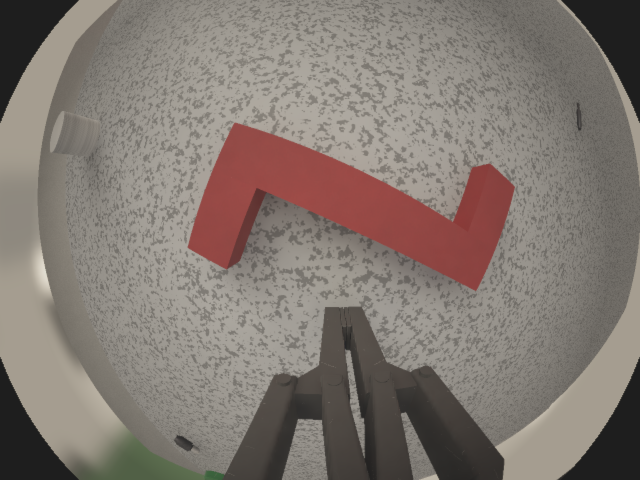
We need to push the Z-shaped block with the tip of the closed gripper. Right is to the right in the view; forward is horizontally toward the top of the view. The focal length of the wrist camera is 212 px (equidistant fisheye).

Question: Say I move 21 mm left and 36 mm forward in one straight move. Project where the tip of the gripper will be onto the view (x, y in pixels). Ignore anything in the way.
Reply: (303, 254)

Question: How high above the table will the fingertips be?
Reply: 9 mm

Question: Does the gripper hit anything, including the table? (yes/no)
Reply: no
